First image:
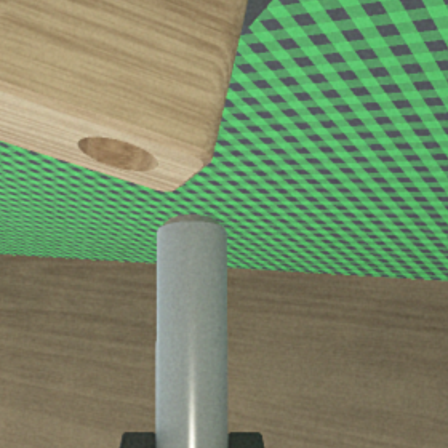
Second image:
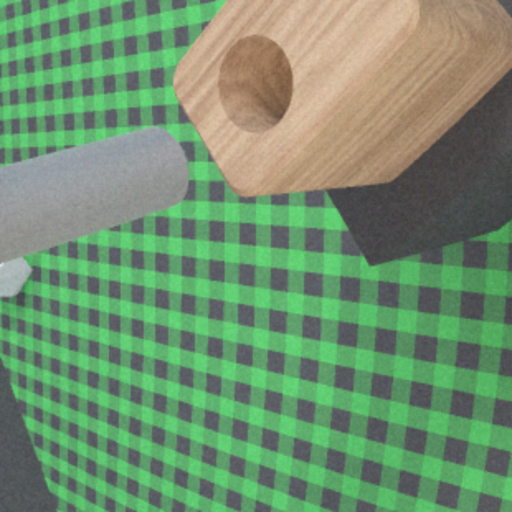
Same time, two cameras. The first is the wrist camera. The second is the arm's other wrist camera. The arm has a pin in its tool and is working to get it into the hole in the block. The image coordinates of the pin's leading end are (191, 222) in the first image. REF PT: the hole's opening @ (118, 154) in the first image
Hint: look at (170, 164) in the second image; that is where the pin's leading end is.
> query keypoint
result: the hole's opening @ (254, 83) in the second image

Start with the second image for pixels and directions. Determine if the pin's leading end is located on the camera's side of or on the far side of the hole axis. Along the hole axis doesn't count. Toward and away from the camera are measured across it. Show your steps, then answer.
The second image: tip at (170, 164), hole at (254, 83)
The first image: tip at (191, 222), hole at (118, 154)
Let g be the gap along the axis, d the offset away from the second image's camera, and s the offset downward in the second image
s ≈ 13.4 mm
In the second image it looks 13.5 mm out along the axis: 0.62 g + 0.78 d - 0.07 s = 13.5
In the first image it looks 8.8 mm out along the axis: 0.95 g + 0.24 d - 0.22 s = 8.8
Solving: g = 9.6 mm, d = 10.9 mm
=> far side

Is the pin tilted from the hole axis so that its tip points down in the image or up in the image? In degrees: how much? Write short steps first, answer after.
Tip at (170, 164)
30 mm back along its center line: (17, 209)
If it were straight, that would be at (24, 171)
The difference has a component of 39.9 px down in the image
At about 6.8 px/mm, that's 39.9 / 6.8 = 5.9 mm
Its tail end leans asin(5.9 / 30) = 11° that way, so its tip points up in the image
=> up, 11°

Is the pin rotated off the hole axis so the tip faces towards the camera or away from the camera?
towards
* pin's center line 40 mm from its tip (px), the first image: (191, 425)
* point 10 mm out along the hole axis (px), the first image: (106, 202)
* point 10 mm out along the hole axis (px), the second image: (215, 81)
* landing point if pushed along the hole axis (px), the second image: (207, 162)
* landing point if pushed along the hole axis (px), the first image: (202, 176)

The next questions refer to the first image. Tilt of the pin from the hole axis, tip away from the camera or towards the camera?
away

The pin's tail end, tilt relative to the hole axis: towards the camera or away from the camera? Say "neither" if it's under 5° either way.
neither
